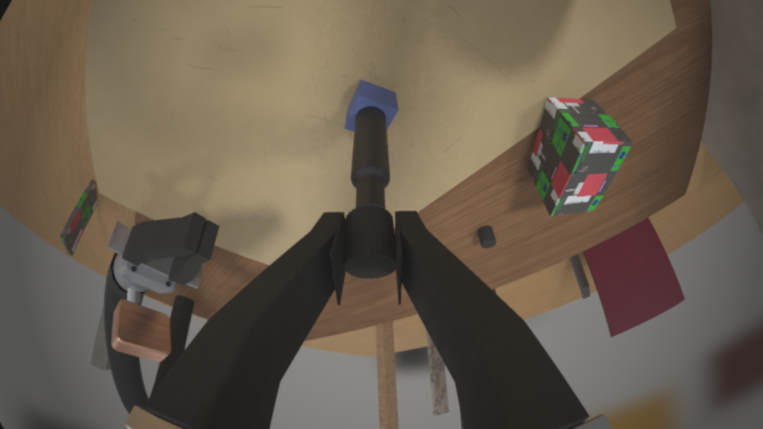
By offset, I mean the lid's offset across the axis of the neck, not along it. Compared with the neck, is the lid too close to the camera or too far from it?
Too close

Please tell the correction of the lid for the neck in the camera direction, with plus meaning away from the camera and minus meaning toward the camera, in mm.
+7.4 mm
